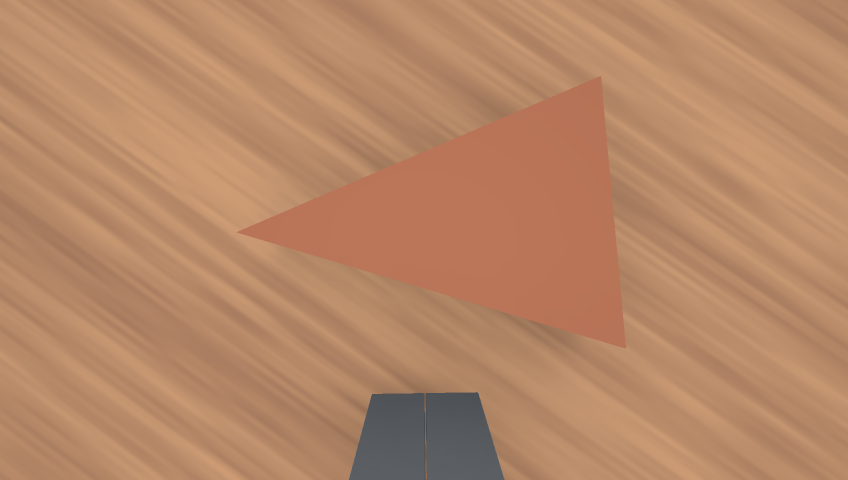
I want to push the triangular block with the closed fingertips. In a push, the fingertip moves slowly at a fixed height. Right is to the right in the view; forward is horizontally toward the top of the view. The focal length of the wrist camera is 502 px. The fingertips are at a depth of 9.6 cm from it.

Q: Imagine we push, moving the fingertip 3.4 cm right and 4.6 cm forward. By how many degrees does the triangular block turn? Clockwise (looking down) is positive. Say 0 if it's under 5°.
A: -44
